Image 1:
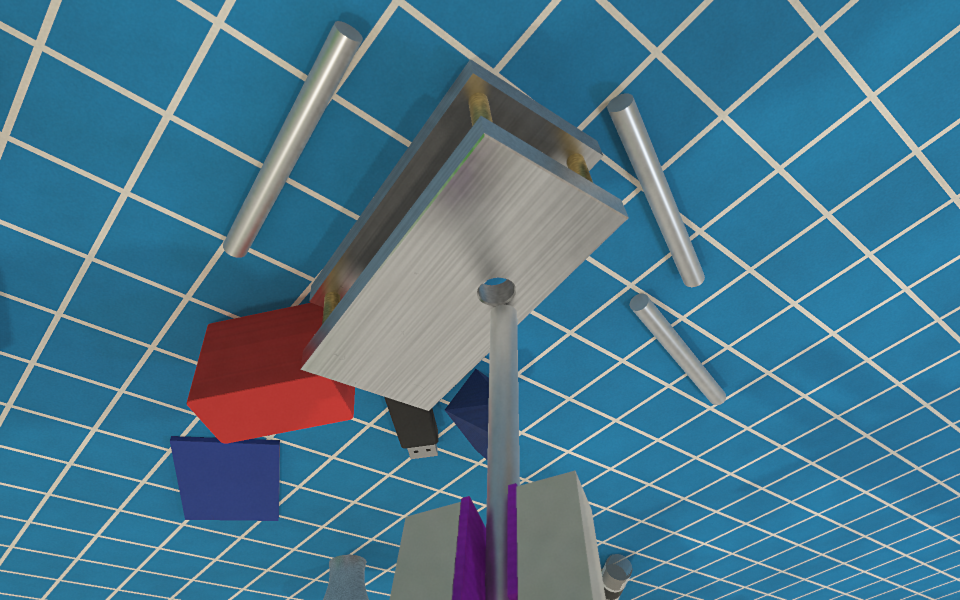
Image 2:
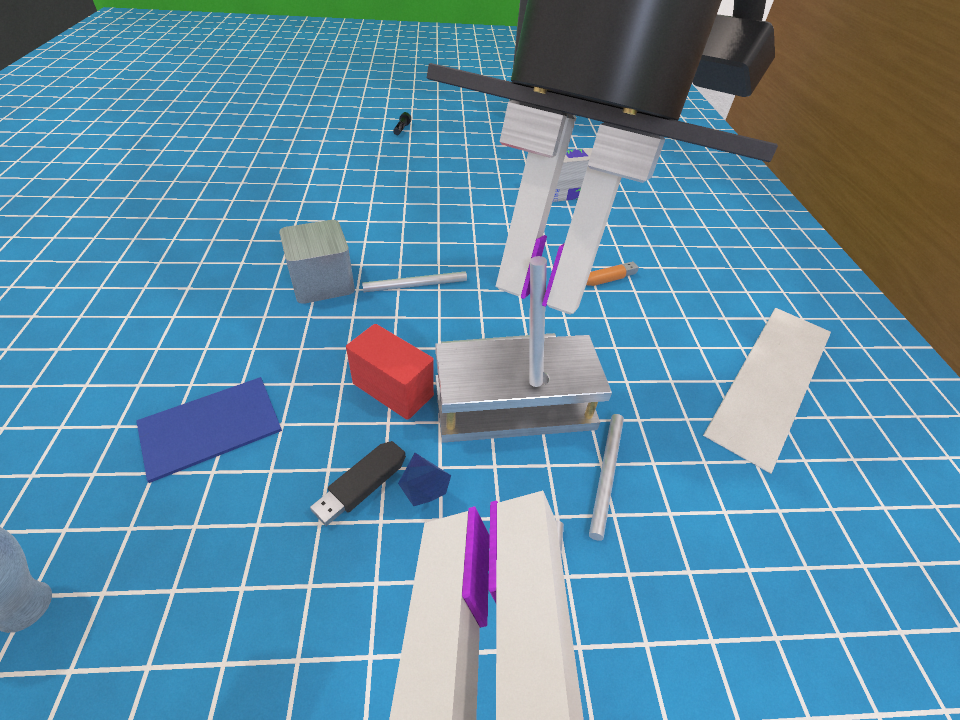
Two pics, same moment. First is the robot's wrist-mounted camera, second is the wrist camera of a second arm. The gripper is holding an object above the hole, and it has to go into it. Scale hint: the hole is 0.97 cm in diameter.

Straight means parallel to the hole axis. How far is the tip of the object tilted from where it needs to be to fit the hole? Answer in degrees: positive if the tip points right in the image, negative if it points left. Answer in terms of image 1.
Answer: +7°
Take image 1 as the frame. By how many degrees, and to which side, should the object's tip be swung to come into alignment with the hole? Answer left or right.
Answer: 7 degrees, left
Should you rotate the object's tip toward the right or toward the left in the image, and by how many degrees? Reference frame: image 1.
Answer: Toward the left, 7°
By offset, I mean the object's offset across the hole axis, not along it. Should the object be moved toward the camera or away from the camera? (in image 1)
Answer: toward the camera
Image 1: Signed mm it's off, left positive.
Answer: -1.0 mm
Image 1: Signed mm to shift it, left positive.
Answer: 1.0 mm
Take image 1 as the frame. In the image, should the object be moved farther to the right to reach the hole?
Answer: No
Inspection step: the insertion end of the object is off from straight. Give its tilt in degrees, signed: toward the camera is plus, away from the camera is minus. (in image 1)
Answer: 2°
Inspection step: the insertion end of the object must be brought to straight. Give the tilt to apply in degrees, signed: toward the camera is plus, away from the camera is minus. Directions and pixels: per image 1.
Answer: -2°
